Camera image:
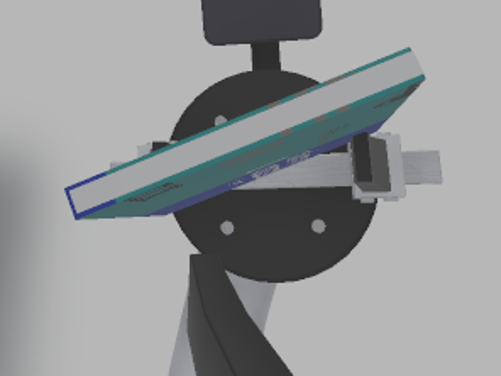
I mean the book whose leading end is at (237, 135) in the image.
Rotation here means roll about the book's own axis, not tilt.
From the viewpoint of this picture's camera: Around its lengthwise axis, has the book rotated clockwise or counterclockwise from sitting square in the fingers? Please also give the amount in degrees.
19.5° counterclockwise

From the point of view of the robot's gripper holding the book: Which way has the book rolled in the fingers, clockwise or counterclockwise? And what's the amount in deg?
19.5° clockwise

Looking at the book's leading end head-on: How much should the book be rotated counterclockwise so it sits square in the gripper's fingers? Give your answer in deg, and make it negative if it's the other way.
-19.5
